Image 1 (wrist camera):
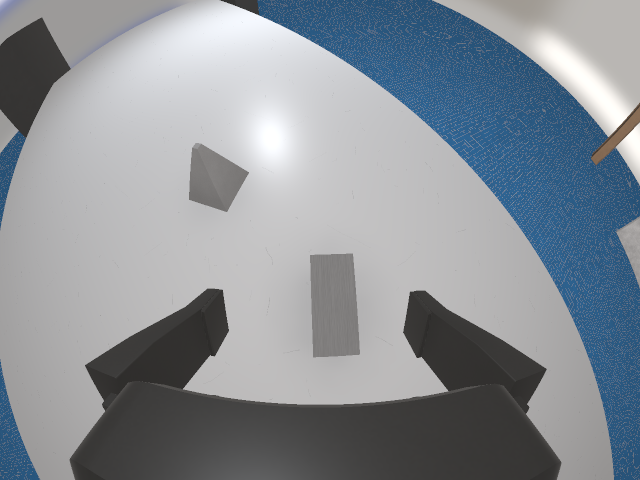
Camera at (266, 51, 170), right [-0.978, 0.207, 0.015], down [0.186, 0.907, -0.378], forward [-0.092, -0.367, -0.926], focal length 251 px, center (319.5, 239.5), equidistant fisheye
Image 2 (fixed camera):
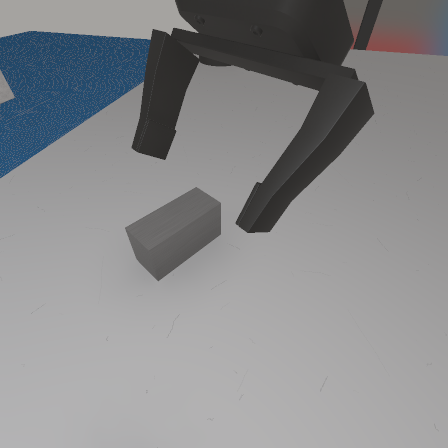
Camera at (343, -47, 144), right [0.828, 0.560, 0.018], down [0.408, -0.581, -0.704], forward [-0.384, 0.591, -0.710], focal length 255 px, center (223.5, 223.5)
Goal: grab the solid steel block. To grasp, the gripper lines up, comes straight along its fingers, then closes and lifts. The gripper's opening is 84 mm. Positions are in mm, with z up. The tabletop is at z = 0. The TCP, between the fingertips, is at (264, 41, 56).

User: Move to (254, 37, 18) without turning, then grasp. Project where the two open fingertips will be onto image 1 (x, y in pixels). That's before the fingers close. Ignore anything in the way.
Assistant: (261, 307) and (398, 307)

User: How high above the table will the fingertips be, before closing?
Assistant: 18 mm

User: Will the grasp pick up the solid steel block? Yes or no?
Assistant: Yes

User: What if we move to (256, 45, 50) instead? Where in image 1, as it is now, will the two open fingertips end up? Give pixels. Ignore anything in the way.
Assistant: (246, 317) and (418, 316)

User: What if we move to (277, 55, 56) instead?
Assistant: (205, 342) and (387, 348)

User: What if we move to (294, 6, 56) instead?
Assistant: (169, 252) and (326, 255)
